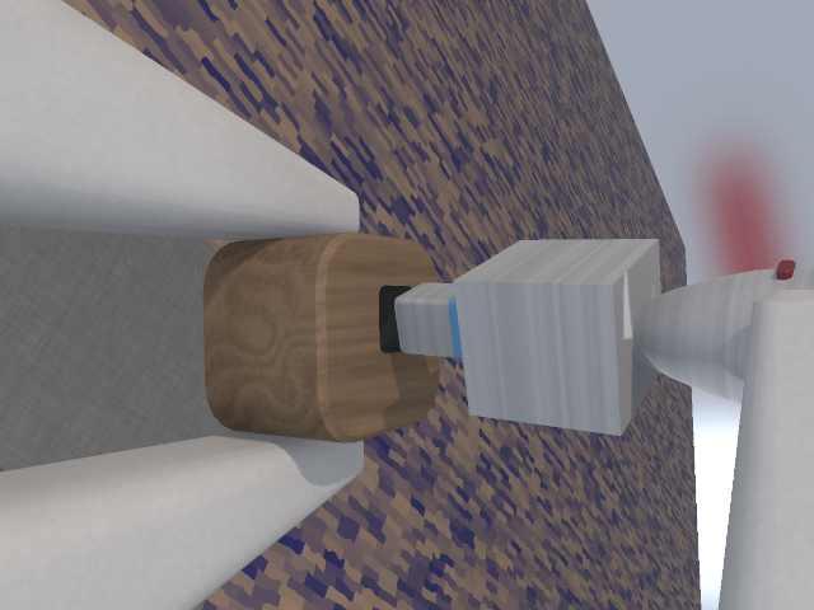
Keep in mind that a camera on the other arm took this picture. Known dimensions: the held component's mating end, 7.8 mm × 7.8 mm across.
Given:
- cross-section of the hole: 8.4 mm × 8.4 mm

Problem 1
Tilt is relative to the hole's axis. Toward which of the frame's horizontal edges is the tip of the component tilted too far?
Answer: Toward the top edge

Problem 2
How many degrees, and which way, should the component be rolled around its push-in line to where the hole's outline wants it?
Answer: 17° clockwise.
